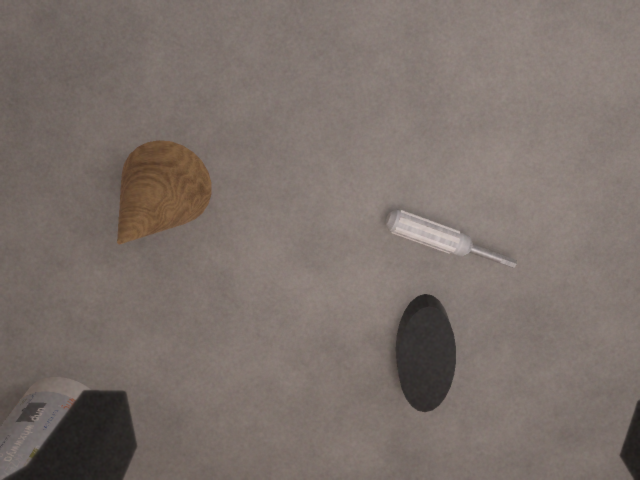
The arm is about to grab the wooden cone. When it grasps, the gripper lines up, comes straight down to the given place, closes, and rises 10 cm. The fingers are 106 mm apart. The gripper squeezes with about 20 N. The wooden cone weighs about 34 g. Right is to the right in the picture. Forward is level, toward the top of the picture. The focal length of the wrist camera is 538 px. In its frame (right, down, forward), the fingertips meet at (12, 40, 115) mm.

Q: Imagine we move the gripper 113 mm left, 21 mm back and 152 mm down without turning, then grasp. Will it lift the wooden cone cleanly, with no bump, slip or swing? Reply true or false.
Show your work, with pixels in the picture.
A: Open fingertips: (16, 221) and (230, 223)
Their height above the table: 55 mm
Way in: clear.
The fingers overlap it by 22 mm from their tips.
Width at the pads: 16 mm
Once gripped, the pads press on it about 20° from head-on.
Weight: about 34 g
Center of mass: (156, 196), 0 mm horizontally from the middle of where it's gripped
The pads can hold that.
Answer: true
